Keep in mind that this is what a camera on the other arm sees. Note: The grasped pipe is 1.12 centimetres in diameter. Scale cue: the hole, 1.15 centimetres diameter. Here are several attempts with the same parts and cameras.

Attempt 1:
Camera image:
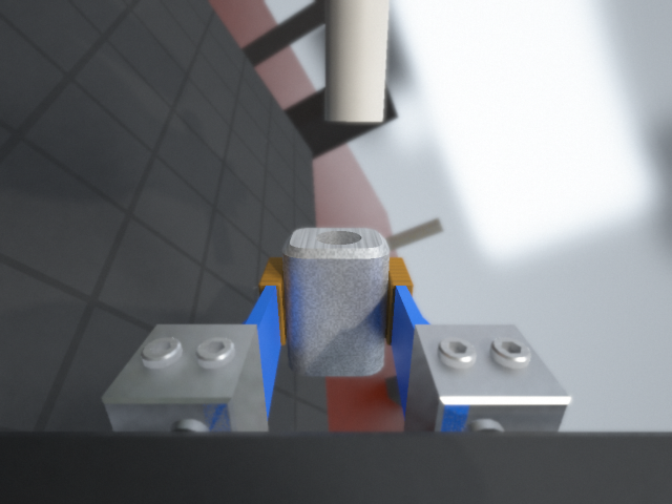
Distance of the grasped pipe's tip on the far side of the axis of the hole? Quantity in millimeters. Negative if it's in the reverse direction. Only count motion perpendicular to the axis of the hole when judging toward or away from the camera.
-11.0
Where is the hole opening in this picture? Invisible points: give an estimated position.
(338, 237)

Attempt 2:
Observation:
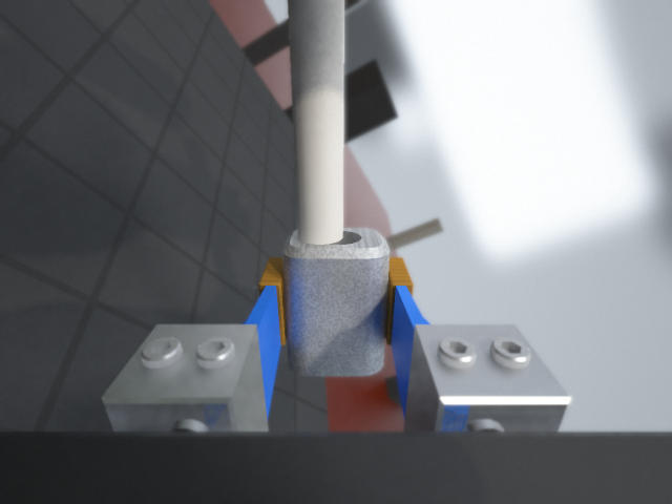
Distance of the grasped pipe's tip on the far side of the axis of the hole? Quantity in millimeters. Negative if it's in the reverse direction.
-0.4
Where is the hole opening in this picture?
(338, 237)

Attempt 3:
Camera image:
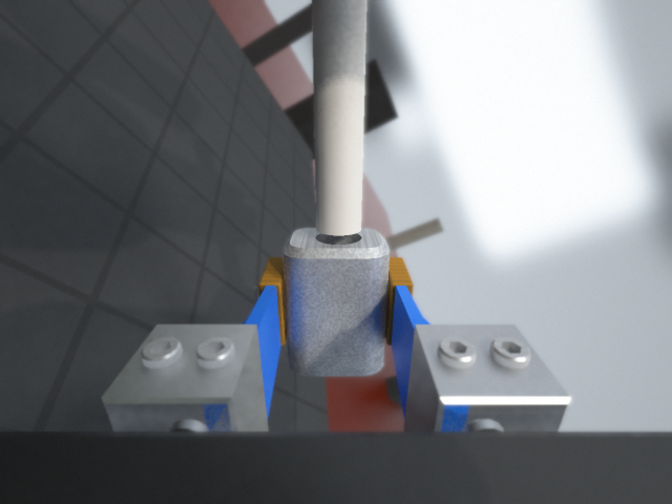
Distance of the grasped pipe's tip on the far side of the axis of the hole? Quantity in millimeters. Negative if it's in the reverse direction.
0.0
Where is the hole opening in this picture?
(338, 237)
